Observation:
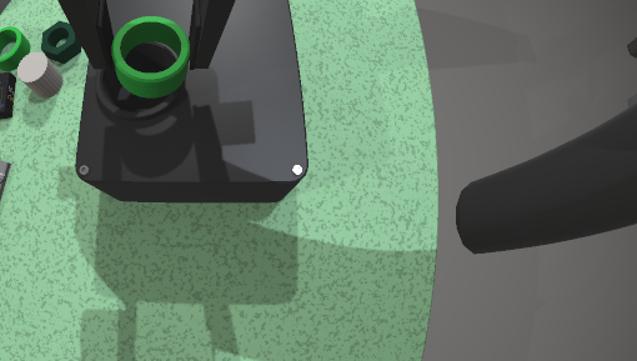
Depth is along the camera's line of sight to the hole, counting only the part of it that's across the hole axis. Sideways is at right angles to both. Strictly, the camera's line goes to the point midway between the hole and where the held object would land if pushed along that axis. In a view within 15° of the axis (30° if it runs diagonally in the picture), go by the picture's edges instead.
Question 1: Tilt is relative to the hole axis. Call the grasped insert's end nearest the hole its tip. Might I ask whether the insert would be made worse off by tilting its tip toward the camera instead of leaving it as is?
No

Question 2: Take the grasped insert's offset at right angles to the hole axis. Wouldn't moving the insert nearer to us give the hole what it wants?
No

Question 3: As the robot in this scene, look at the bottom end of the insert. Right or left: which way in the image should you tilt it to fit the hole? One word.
right

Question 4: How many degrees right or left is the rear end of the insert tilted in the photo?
9° right.

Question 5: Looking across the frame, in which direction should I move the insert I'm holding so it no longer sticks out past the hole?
To the left.

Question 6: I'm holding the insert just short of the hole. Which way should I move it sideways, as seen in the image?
Left.
